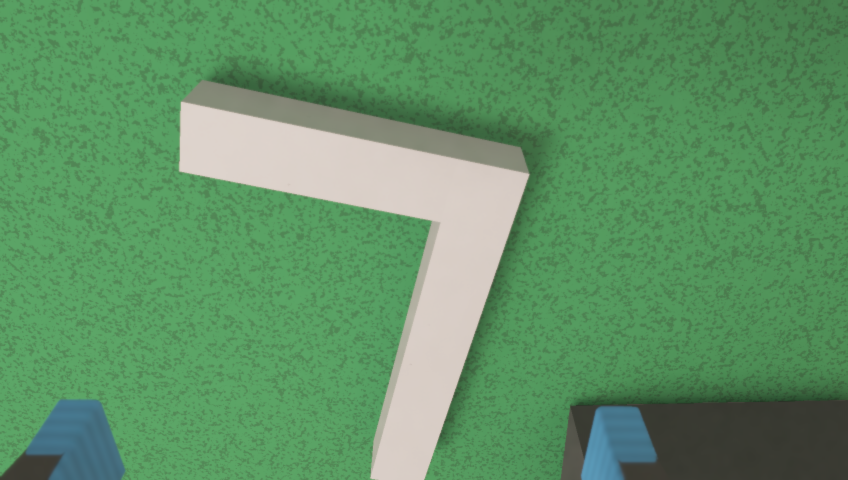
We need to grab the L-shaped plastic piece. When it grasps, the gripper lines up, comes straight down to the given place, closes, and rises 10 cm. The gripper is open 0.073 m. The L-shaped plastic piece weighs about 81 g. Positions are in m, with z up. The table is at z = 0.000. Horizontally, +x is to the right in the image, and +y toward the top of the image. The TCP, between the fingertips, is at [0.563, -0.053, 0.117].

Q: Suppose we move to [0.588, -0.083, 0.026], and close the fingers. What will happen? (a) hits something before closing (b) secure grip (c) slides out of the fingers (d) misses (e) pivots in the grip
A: d
